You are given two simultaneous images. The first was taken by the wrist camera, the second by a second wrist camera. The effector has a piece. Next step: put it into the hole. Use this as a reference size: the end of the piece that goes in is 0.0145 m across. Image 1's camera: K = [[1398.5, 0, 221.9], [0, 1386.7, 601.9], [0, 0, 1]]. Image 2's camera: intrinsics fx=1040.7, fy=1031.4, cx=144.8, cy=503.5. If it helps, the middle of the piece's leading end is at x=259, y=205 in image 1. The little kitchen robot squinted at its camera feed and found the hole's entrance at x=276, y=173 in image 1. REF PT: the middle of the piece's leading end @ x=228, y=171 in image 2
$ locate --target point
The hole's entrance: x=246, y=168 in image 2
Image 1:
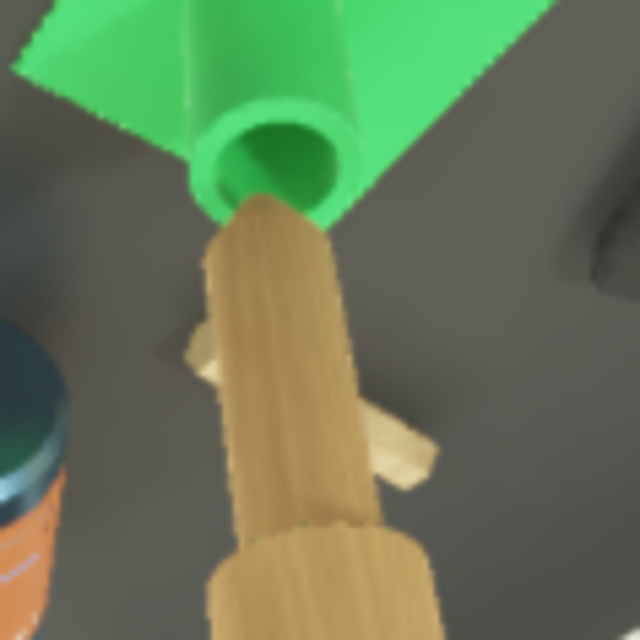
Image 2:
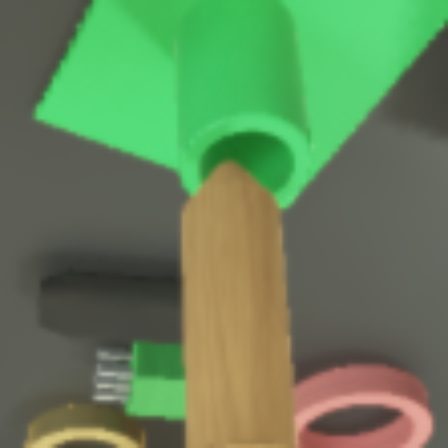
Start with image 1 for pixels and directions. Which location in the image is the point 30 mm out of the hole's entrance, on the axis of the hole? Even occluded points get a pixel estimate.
x=296, y=368

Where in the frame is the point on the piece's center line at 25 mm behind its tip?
x=285, y=369

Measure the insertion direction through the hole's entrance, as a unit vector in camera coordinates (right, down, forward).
[-0.05, -0.85, 0.53]

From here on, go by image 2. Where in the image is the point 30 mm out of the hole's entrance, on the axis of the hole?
x=259, y=325

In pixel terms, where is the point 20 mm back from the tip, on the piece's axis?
x=233, y=279

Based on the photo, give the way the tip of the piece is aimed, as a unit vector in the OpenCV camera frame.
[0.00, -0.91, 0.42]

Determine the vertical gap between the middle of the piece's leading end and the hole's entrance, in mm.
2.3 mm

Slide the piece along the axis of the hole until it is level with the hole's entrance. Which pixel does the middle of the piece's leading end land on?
x=227, y=160

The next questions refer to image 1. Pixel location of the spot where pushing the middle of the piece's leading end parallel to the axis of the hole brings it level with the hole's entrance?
x=258, y=191

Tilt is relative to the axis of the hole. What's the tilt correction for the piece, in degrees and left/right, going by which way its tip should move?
2.6° right

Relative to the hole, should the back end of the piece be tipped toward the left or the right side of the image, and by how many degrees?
Toward the left side, 2.6 degrees

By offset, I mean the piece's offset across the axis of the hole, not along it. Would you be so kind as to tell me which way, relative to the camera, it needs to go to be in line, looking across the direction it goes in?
Toward the camera

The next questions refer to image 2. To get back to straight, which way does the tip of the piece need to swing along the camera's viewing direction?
Away from the camera
